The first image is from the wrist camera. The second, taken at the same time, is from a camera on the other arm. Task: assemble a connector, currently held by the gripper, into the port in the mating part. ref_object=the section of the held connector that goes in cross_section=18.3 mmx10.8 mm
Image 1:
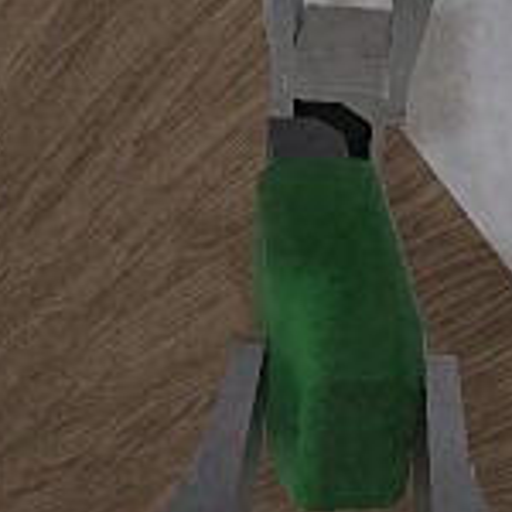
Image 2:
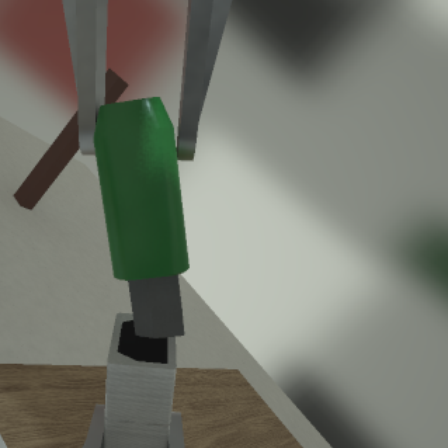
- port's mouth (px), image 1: [329, 162]
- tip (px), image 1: [302, 170]
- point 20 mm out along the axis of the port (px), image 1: [319, 229]
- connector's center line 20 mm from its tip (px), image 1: [320, 263]
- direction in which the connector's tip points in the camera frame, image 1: [-0.09, -0.45, 0.89]
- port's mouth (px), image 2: [143, 338]
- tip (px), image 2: [160, 322]
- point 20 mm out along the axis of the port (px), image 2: [150, 261]
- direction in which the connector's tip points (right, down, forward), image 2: [0.14, 0.97, 0.21]
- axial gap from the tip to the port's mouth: 5 mm
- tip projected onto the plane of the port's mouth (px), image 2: [158, 341]
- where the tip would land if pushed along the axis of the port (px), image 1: [305, 155]

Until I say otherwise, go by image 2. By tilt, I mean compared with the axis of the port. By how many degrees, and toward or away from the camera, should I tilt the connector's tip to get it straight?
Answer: 9 degrees, away from the camera.

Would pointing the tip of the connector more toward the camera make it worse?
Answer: Yes

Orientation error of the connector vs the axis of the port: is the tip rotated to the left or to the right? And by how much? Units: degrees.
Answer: 12° right

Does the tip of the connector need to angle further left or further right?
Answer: Further left

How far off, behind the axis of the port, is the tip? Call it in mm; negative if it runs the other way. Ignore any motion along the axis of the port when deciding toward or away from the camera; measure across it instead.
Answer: -1
